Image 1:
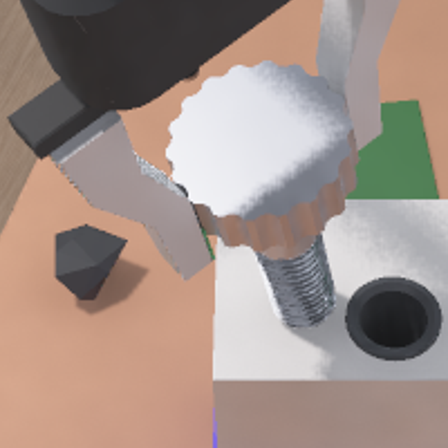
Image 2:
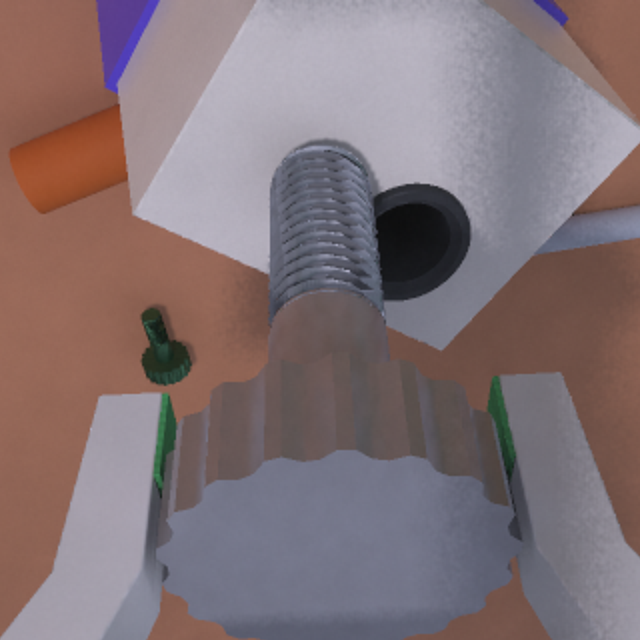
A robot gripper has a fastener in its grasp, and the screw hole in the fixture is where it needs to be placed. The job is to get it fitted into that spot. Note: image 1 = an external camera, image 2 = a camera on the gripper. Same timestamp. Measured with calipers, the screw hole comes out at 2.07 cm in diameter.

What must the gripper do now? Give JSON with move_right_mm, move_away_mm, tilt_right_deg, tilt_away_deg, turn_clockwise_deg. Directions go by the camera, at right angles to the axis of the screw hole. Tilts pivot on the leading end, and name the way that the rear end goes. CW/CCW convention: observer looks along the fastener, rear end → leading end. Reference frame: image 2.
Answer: {"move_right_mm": 11.9, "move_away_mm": 24.5, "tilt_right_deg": 9, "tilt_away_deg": 4, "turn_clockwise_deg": 0}
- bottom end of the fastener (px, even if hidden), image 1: [304, 301]
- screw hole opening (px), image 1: [393, 315]
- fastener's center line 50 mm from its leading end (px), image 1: [280, 216]
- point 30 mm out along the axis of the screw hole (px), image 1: [400, 258]
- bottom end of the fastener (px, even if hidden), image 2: [320, 187]
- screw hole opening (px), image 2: [407, 249]
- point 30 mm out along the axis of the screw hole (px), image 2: [447, 342]
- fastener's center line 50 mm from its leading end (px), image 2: [329, 366]
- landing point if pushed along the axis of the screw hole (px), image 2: [318, 182]
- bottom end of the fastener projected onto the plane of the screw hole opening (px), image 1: [304, 304]
